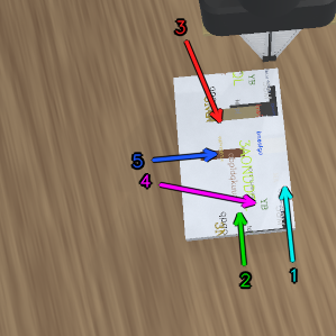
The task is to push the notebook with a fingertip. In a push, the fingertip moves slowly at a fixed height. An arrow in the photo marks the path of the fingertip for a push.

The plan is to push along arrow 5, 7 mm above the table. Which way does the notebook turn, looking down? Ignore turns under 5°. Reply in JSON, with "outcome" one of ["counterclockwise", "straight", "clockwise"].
{"outcome": "straight"}

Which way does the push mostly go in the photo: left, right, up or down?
right

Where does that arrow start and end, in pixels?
From (153, 160) to (214, 154)
